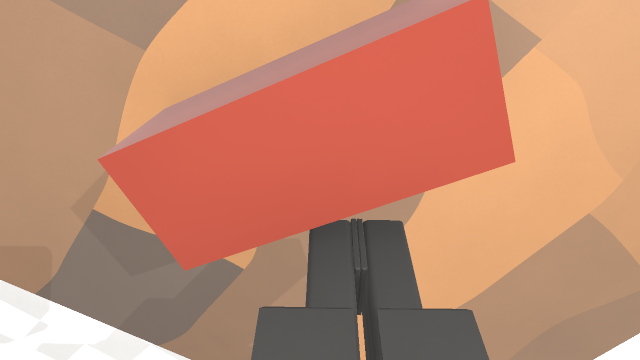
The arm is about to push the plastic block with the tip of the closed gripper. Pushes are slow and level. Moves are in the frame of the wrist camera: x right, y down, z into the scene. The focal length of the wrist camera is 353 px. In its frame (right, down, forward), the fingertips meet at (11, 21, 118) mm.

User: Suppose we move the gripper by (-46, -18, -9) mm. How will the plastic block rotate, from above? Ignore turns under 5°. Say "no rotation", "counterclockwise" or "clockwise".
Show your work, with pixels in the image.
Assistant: The push goes from (354, 243) to (208, 188).
In the image, it goes mostly left.
The center of mass is at (308, 130). Projected to the push's height, it's at (307, 141).
The push's line passes below the center of mass.
Pushing left, below the center of mass, turns it clockwise.
Answer: clockwise

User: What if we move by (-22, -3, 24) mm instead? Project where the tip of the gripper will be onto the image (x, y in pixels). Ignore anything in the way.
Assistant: (294, 224)

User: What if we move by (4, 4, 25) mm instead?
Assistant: (358, 241)
